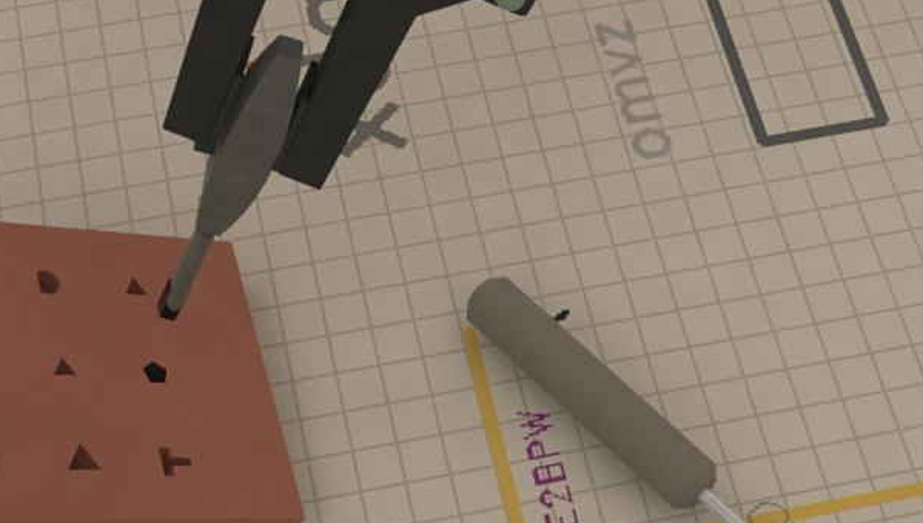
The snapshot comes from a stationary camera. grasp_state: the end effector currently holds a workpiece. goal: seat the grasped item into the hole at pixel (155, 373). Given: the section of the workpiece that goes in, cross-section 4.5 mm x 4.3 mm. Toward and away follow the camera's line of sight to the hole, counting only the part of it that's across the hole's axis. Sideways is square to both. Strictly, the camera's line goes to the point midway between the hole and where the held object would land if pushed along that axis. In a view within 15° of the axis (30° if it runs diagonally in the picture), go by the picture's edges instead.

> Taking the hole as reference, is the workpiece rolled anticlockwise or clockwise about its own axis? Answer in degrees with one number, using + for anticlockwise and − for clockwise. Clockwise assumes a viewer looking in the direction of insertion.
-19
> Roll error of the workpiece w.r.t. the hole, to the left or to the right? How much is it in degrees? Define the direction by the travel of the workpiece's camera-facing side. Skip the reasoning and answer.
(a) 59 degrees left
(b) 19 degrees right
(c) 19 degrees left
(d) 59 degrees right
c
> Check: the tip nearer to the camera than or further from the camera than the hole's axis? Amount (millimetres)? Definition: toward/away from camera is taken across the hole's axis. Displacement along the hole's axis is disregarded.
5.8 mm further
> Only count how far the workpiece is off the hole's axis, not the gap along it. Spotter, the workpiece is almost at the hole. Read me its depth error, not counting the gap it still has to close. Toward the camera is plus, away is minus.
-5.8 mm
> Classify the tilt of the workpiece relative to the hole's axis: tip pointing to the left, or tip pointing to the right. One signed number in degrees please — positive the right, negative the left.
6
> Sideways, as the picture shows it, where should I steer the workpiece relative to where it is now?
Further right
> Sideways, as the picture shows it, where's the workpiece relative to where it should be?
Too far left
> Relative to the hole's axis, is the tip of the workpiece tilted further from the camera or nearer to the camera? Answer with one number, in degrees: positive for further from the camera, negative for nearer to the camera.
5
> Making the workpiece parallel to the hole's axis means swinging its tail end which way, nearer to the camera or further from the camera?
Further
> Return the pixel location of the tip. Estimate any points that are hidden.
(168, 311)
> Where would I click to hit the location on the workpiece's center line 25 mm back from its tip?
(206, 228)
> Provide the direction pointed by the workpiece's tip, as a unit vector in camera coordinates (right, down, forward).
[-0.37, 0.55, 0.74]
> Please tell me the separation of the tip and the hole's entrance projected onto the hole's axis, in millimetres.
9.0
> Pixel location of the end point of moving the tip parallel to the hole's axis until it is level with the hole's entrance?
(148, 338)
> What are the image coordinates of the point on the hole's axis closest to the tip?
(175, 346)
